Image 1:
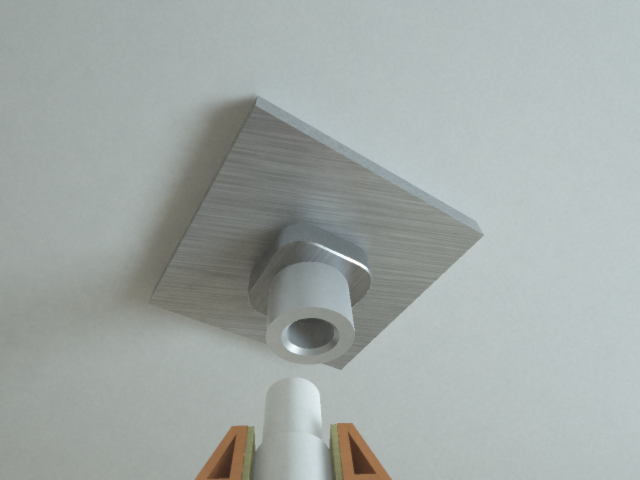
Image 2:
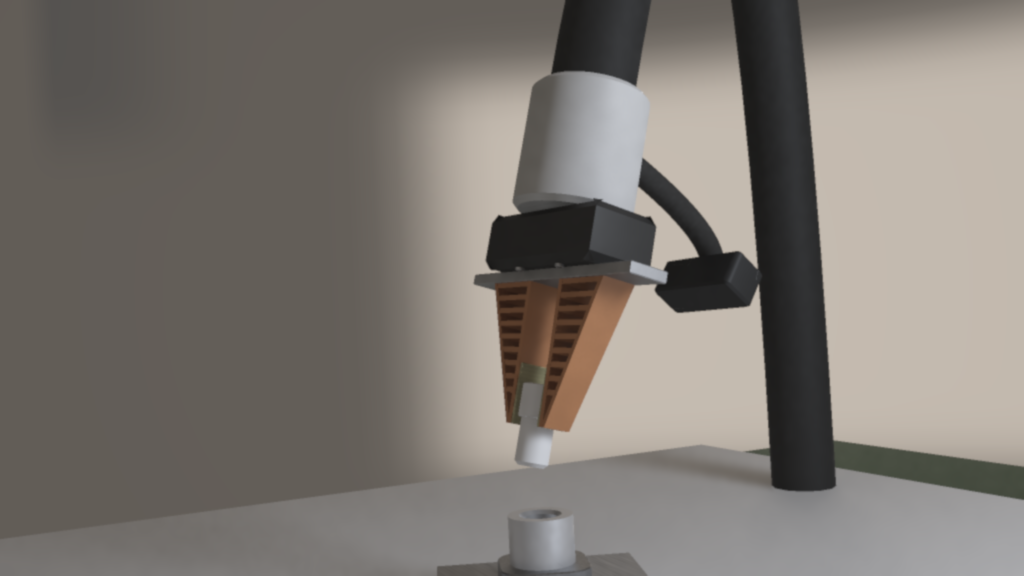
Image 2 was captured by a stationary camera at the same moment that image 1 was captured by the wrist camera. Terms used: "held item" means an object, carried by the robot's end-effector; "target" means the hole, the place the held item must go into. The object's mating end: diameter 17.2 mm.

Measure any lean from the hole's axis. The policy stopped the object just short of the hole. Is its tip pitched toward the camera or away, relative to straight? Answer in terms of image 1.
Its tip is pitched away from the camera.
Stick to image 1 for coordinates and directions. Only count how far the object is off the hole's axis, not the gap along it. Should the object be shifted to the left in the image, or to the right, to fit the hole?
It should be shifted to the right.
